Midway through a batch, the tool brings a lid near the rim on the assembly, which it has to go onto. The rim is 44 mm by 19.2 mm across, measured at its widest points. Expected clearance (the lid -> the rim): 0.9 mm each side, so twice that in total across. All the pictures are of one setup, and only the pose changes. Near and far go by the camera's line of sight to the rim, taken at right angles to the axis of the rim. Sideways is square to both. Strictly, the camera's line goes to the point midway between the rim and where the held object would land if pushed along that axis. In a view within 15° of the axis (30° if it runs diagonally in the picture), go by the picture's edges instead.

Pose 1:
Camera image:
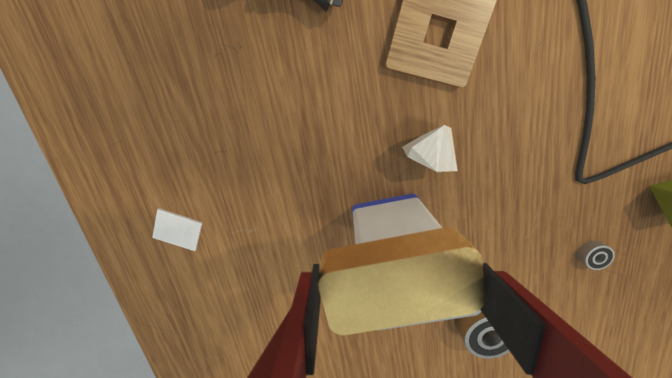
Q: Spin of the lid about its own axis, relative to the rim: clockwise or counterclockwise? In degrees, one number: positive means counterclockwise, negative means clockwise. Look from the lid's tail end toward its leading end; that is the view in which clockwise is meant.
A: 0
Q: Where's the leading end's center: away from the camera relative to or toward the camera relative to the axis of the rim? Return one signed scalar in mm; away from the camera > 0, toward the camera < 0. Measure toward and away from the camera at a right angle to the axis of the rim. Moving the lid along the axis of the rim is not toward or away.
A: -23
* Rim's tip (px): x=422, y=303
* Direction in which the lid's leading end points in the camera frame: [0.01, -0.28, 0.96]

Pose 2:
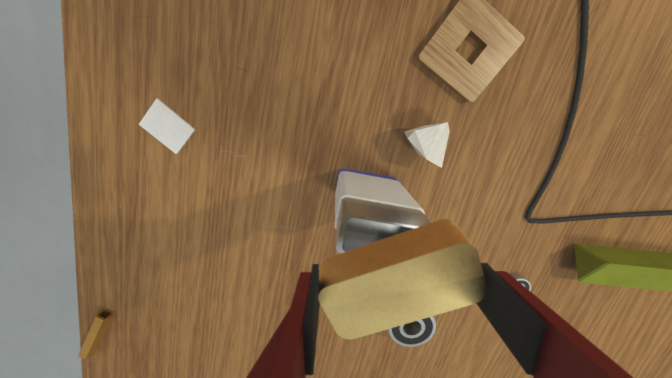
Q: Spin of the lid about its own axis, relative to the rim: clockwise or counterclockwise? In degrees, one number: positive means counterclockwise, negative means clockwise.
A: 33
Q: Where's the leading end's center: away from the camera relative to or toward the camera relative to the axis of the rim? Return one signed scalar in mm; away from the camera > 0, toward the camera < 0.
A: -5
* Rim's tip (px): x=387, y=241
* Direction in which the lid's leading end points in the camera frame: [0.00, -0.38, 0.93]

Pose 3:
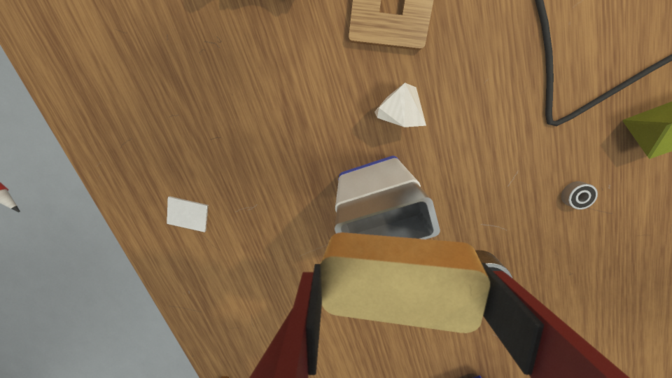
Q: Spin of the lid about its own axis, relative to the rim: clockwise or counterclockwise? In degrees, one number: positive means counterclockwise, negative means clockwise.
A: -19
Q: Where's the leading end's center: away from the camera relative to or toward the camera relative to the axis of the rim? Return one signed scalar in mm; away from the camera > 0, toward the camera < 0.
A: 0
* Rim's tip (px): x=386, y=229
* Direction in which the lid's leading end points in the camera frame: [0.19, -0.37, 0.91]

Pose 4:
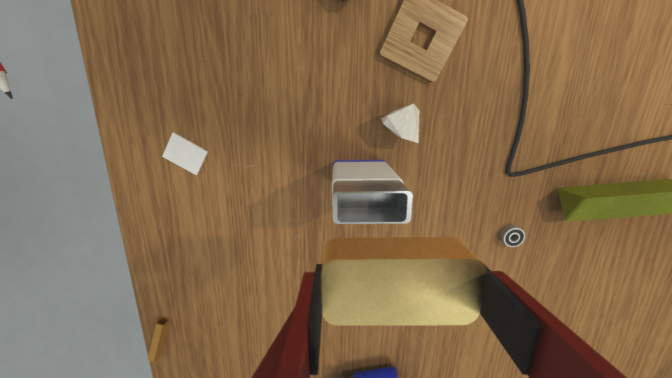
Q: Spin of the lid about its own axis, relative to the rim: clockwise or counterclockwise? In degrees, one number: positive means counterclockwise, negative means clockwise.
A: 0
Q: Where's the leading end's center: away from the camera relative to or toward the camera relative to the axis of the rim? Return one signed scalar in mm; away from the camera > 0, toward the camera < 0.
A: 0
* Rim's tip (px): x=372, y=207
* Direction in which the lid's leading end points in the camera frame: [0.01, -0.28, 0.96]

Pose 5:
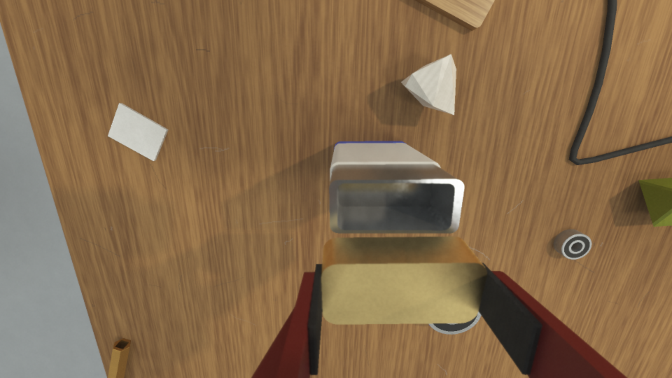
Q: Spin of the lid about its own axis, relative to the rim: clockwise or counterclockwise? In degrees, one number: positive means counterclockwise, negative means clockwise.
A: 0
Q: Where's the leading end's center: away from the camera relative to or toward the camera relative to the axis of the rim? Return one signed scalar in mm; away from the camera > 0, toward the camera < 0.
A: 19
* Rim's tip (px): x=394, y=207
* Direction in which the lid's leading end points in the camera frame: [0.00, -0.38, 0.93]

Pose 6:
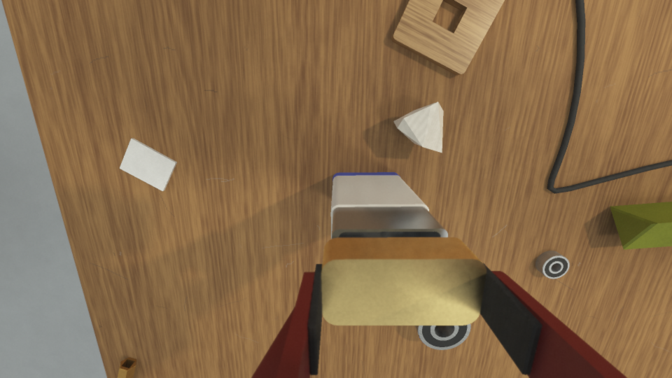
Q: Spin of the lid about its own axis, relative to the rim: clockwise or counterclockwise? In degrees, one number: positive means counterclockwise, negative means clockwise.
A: 0
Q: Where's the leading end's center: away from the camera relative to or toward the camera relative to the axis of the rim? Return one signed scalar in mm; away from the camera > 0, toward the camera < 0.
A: 0
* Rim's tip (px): x=388, y=251
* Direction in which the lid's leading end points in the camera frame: [0.01, -0.28, 0.96]

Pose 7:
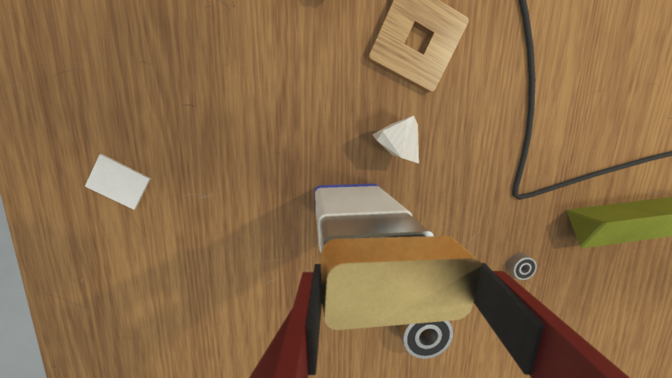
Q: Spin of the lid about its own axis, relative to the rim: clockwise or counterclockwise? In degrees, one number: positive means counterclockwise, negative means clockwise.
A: -4
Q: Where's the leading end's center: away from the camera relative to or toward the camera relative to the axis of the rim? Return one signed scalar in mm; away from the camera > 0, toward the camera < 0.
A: -2
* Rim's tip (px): x=379, y=256
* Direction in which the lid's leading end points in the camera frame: [-0.16, -0.32, 0.93]

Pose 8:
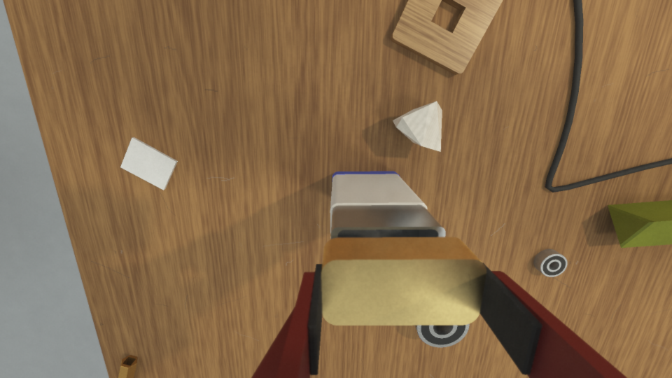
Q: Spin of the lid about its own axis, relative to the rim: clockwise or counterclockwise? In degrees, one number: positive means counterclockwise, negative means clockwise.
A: 0
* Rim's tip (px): x=387, y=249
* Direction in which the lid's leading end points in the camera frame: [0.01, -0.29, 0.96]
